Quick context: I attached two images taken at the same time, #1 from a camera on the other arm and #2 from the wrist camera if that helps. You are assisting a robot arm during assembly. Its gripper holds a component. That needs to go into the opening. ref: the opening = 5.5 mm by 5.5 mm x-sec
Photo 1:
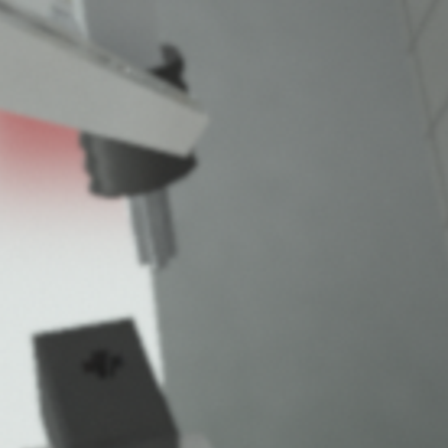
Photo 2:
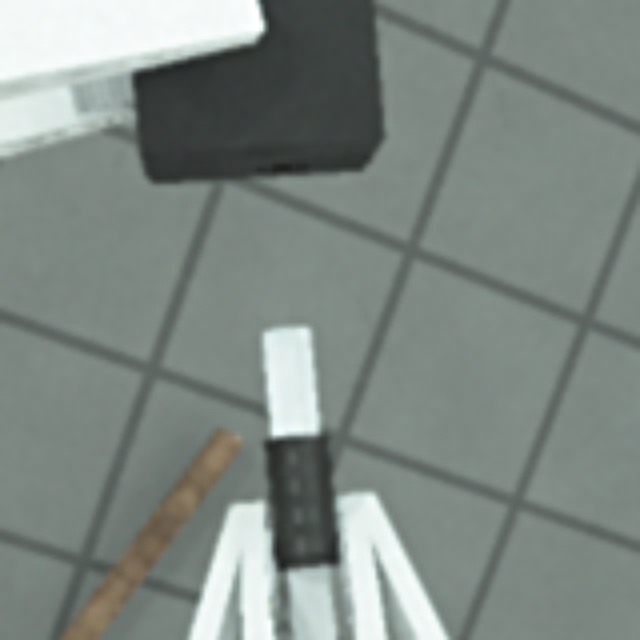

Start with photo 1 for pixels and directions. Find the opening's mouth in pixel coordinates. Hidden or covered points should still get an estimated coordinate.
(103, 364)
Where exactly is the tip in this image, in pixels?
(156, 257)
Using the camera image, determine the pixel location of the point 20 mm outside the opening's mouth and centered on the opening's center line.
(96, 234)
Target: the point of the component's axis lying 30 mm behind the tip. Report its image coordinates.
(117, 22)
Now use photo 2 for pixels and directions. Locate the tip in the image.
(286, 331)
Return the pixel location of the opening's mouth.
(284, 168)
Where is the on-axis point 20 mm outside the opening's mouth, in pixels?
(301, 367)
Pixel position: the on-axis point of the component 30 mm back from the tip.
(312, 612)
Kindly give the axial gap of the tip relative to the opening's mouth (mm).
15.9 mm
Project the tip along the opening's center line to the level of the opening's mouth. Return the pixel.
(273, 179)
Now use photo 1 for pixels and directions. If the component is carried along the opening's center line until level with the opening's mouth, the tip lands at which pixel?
(157, 358)
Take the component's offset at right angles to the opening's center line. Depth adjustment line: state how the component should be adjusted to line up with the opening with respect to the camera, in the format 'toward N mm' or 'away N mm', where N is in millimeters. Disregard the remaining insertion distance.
toward 0.7 mm
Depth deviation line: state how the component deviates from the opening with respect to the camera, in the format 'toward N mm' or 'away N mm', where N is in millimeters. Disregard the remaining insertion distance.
away 0.7 mm
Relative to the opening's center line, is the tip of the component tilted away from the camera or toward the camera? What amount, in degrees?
away, 2°
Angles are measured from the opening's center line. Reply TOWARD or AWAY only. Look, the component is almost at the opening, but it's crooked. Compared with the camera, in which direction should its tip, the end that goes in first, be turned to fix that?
TOWARD
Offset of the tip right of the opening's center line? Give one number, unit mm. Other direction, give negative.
+7.0
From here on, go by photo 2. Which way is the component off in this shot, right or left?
It's off to the left.
